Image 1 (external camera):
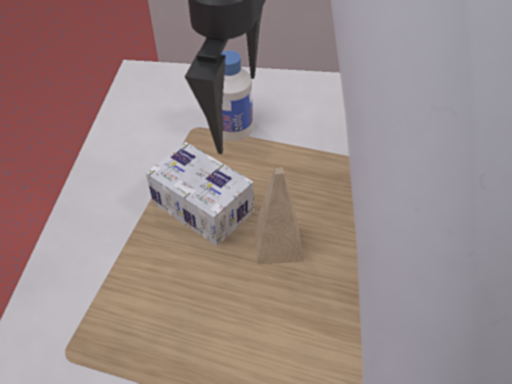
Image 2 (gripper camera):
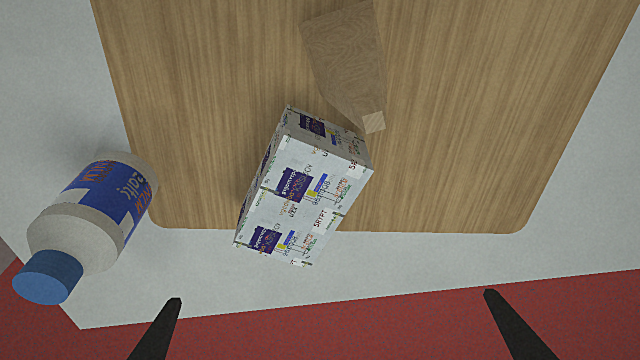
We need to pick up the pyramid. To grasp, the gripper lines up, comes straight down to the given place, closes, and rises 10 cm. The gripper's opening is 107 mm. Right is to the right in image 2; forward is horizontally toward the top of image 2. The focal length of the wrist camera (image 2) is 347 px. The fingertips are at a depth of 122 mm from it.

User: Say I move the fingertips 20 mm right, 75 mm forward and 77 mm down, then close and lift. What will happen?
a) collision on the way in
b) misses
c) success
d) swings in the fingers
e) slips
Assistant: b
